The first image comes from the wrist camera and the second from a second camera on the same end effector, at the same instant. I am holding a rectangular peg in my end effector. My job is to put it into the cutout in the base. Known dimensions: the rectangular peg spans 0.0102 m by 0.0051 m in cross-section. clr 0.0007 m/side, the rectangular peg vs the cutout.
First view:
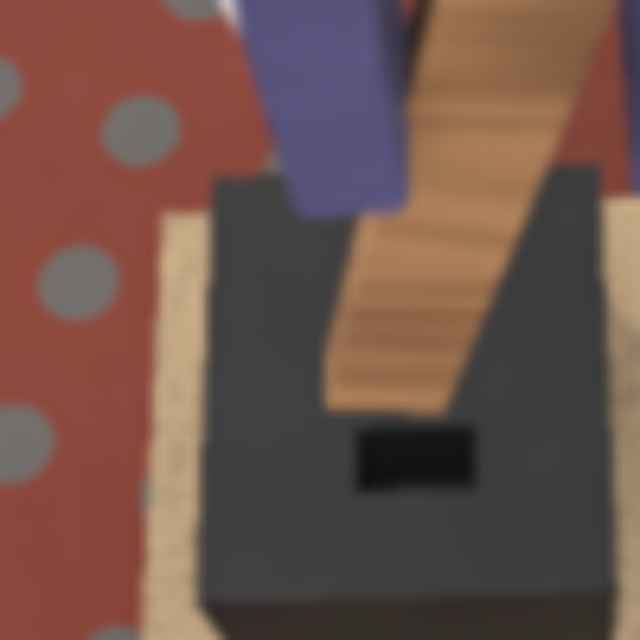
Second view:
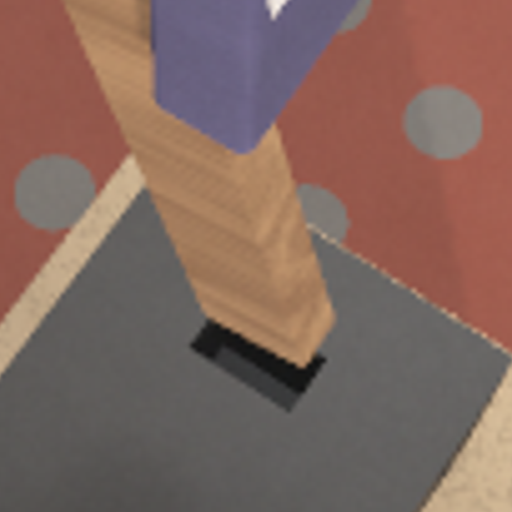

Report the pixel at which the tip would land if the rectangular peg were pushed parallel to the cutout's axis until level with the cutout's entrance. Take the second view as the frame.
(263, 373)
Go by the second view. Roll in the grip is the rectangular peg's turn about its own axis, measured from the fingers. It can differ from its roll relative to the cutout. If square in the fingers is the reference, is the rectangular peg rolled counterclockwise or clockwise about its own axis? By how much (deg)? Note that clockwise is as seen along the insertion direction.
0°
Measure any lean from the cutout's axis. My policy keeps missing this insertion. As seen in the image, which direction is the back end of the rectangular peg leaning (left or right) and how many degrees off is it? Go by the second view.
Left, 11 degrees
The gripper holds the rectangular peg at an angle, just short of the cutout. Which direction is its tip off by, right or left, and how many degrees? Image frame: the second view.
Right, 11 degrees
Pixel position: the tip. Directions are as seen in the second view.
(270, 319)
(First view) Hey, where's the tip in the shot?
(384, 385)
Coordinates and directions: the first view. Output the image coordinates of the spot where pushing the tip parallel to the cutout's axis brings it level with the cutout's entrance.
(399, 445)
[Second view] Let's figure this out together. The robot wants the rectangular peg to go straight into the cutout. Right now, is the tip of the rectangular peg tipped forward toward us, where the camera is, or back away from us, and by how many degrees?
Forward toward us, 4 degrees.
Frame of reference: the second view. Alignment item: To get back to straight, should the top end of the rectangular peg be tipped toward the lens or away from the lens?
The top end should be tipped 4° toward the lens.
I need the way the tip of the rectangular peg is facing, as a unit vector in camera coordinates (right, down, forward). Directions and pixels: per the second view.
[0.21, 0.46, 0.86]
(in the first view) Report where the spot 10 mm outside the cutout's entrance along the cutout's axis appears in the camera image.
(407, 424)
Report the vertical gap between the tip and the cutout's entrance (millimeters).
16.8 mm
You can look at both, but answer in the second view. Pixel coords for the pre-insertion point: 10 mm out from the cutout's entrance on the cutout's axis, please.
(261, 321)
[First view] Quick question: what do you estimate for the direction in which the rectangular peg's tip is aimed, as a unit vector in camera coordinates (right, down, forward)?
[-0.17, 0.40, 0.90]
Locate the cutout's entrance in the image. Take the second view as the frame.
(257, 353)
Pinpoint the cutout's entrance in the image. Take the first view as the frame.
(415, 458)
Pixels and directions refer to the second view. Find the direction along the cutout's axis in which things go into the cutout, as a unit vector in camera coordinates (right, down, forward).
[0.03, 0.37, 0.93]
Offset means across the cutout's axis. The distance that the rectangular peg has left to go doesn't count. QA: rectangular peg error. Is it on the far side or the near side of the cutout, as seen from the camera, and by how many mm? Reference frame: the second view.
Near side, 1.9 mm
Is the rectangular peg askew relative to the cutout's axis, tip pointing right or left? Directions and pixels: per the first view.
Left
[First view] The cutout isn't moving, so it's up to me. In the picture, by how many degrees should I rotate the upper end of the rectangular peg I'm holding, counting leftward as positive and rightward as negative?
12°
